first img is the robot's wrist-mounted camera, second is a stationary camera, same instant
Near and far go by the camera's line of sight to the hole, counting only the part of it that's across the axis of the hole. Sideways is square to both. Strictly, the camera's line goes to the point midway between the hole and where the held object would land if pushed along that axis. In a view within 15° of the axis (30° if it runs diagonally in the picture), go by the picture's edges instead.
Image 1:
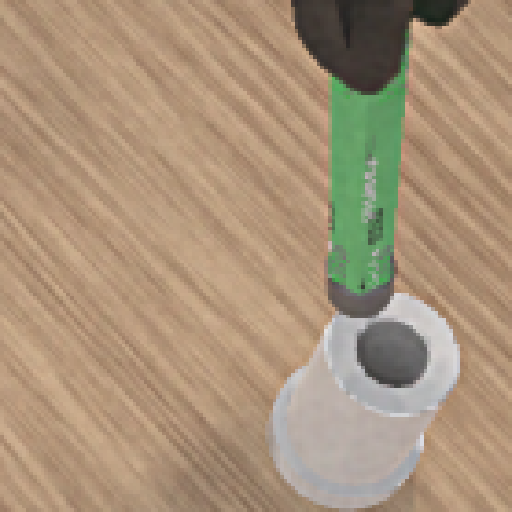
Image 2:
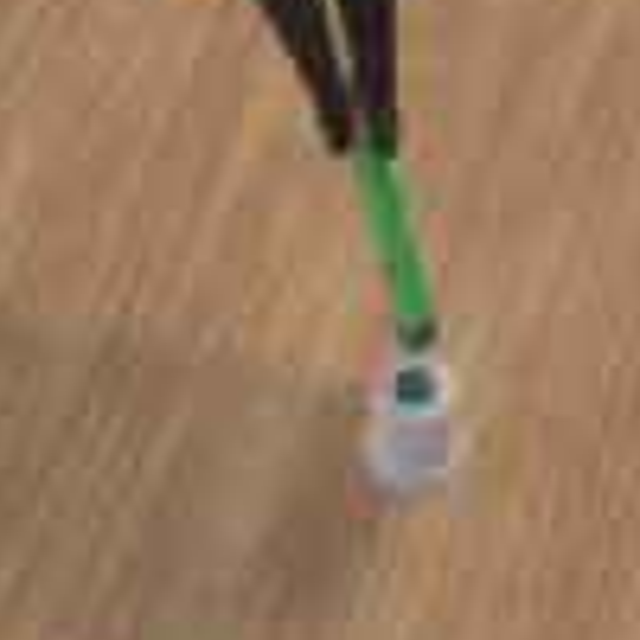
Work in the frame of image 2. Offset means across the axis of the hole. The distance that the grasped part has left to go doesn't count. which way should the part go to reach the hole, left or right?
left

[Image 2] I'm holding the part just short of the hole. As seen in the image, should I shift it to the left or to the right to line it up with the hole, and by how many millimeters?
To the left, 0.9 mm

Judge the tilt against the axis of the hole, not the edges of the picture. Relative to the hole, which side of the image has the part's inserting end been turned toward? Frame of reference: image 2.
Right

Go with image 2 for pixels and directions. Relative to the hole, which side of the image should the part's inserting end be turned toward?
Left

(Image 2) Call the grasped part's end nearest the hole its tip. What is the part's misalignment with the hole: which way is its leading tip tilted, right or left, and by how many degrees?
Right, 10 degrees

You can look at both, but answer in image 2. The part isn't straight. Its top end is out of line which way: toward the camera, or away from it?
away

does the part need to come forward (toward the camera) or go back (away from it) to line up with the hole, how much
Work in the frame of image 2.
forward, 8.3 mm

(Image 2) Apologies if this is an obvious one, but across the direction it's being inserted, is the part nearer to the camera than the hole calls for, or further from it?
further

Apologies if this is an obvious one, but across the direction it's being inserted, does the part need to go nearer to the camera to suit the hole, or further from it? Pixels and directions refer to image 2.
nearer
